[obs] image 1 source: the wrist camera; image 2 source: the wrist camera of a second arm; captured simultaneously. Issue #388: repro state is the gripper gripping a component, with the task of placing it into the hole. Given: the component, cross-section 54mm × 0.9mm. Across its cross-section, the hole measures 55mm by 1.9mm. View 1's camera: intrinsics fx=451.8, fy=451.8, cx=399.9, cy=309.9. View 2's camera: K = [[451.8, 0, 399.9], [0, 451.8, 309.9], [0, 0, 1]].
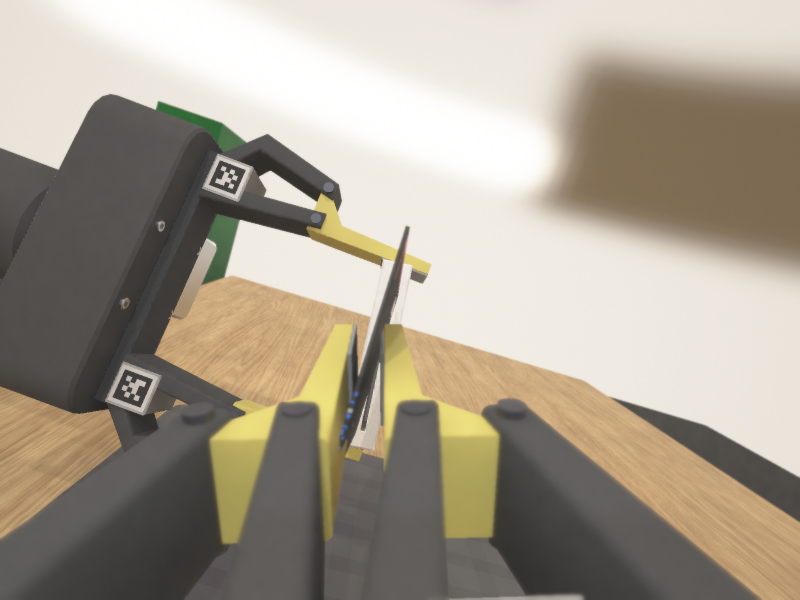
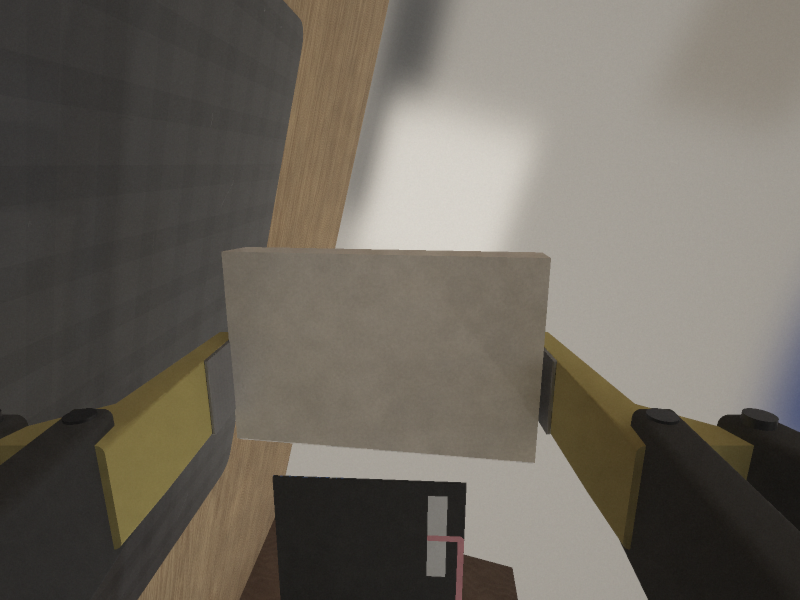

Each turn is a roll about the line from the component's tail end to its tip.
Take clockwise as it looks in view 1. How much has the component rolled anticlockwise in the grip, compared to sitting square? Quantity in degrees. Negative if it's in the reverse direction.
-18
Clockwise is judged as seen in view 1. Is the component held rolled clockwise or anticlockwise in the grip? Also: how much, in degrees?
18° clockwise
